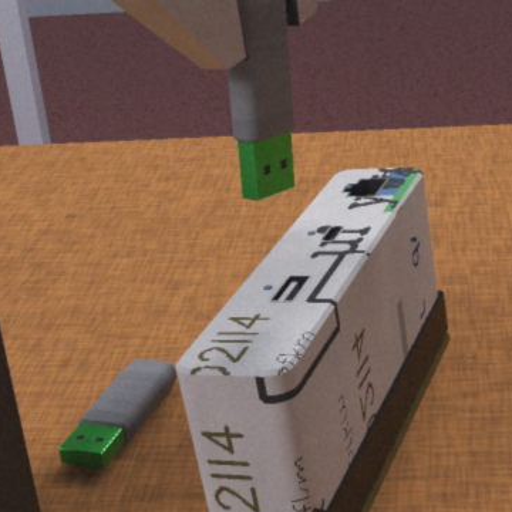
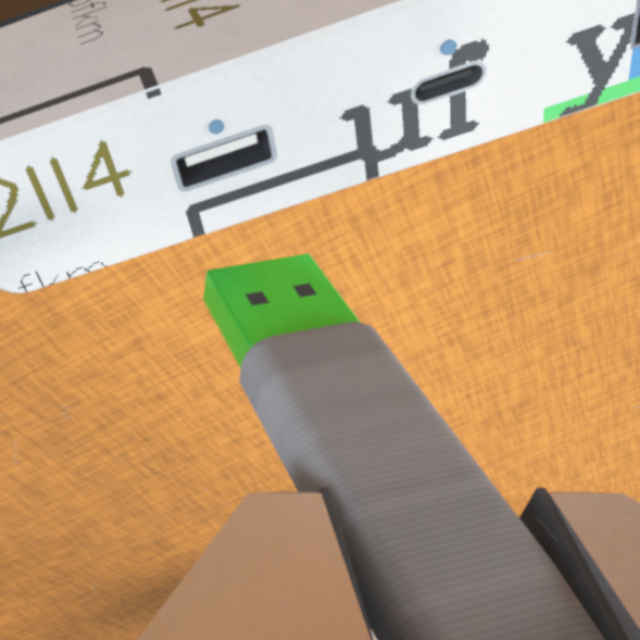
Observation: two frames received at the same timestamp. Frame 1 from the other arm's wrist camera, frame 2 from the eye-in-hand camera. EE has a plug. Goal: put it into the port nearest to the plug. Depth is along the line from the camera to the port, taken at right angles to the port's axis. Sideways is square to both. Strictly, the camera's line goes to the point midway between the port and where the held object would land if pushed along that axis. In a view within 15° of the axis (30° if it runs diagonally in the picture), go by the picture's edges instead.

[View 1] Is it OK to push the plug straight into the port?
Not yet. Tilt the plug's rear end 5.4° left and 5.0° toward the camera, pivoting on its tip. Twist it 18.2° counterclockwise, as seen from its rear end. Shift the plug 1.0 mm right and 2.3 mm away from the camera. Then slide it straight in.
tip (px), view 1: (269, 193)
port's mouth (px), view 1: (290, 288)
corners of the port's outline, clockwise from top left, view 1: (289, 276), (310, 276), (291, 301), (270, 301)
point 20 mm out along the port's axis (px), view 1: (275, 201)
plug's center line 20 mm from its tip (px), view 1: (261, 95)
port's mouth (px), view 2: (224, 158)
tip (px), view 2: (255, 275)
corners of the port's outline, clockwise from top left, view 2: (174, 159), (266, 128), (272, 158), (183, 188)
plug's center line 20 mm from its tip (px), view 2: (345, 416)
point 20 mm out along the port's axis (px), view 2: (269, 252)
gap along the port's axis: 22.9 mm
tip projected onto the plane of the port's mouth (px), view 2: (205, 165)
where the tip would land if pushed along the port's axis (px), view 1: (287, 293)

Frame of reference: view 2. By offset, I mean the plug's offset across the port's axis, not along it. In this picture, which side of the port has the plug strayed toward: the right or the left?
It has strayed toward the left.

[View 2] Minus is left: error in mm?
-2.5 mm

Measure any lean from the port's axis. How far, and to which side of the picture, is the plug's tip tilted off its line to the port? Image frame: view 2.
6.2° to the left
